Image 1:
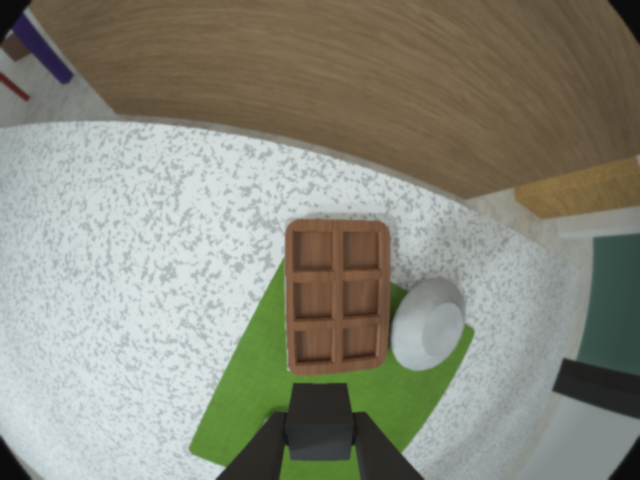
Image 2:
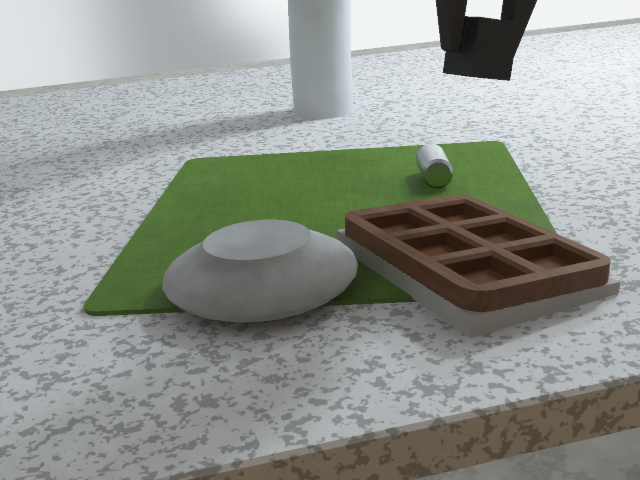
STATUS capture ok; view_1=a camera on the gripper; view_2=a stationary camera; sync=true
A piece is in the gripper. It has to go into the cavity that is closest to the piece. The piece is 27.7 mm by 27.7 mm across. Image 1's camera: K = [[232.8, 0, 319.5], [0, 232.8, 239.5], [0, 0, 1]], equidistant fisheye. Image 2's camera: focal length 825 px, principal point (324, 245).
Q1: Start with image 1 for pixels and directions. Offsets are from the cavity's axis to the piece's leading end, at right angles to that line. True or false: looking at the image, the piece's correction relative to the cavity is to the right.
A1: True
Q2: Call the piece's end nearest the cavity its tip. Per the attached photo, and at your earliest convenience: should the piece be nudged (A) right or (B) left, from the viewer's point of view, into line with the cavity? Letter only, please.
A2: A
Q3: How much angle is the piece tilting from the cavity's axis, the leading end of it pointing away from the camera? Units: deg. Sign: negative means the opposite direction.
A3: -1
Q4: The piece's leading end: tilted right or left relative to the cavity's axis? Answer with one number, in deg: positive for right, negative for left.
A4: +9
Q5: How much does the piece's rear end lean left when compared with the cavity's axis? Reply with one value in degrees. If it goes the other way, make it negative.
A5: +9
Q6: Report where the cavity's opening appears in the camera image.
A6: (314, 347)
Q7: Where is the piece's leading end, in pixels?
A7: (319, 402)
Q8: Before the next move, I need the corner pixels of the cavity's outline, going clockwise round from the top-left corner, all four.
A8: (296, 331), (332, 330), (332, 361), (297, 364)
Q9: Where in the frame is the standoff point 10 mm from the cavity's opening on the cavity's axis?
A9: (316, 352)
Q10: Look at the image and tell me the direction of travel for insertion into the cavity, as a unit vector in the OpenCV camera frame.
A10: [-0.15, 0.05, 0.99]
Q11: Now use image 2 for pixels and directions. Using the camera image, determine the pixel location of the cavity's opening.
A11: (458, 210)
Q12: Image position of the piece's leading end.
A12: (475, 77)
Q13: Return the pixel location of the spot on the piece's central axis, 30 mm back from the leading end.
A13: (483, 23)
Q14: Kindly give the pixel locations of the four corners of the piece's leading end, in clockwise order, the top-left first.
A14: (443, 73), (480, 77), (509, 80), (470, 77)
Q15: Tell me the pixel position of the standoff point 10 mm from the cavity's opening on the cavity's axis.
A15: (459, 194)
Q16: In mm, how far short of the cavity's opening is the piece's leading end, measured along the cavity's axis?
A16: 79.1 mm
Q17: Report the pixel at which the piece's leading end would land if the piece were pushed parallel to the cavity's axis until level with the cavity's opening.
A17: (468, 208)
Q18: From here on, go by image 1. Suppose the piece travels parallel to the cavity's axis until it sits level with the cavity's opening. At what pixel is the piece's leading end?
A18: (305, 348)
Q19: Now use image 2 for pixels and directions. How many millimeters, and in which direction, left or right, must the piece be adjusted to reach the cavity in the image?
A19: 6.0 mm, left
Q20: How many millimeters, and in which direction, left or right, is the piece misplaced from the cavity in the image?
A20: 6.0 mm, right
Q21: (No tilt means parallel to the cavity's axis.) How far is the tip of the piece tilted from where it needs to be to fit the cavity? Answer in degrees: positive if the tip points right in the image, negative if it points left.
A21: -5°
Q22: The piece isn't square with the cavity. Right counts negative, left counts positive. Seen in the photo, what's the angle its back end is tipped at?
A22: -5°
